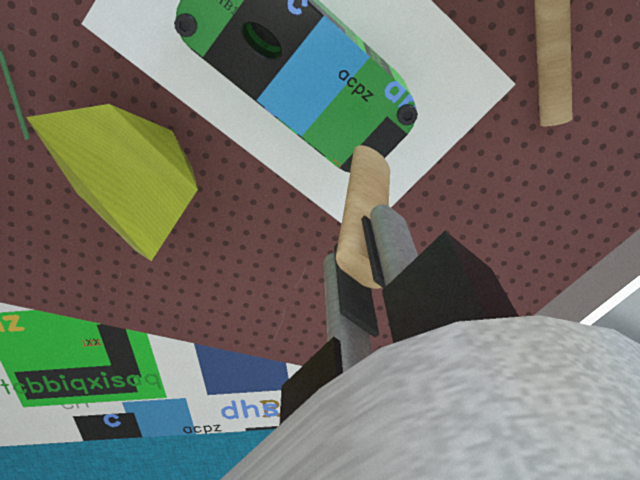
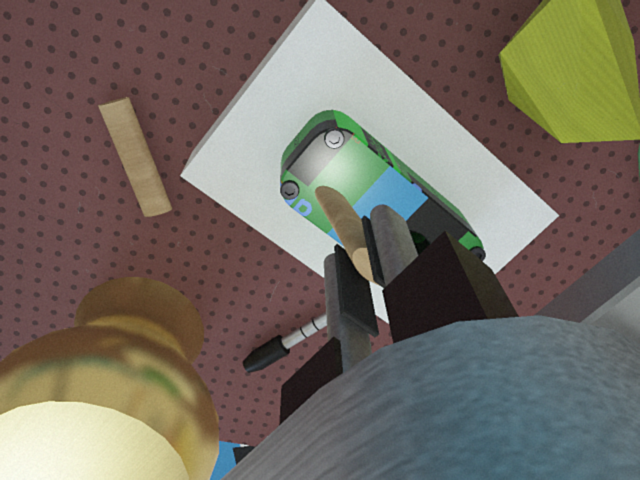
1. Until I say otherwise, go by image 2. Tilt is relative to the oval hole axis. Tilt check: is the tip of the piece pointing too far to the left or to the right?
left
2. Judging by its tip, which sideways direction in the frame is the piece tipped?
Left
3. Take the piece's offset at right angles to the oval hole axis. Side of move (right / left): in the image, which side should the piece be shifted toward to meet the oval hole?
Right
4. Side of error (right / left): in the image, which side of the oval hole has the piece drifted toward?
Left
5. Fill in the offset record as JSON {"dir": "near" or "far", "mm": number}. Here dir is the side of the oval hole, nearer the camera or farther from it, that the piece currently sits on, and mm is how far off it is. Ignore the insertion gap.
{"dir": "near", "mm": 38.8}
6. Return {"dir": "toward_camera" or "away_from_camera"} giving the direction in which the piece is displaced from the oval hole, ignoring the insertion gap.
{"dir": "toward_camera"}
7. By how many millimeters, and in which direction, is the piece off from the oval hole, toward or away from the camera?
38.8 mm toward the camera
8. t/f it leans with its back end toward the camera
true
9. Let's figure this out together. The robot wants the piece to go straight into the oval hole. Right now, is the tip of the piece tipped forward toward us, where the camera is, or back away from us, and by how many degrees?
Back away from us, 3 degrees.
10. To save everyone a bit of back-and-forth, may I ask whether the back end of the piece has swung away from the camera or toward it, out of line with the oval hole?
Toward
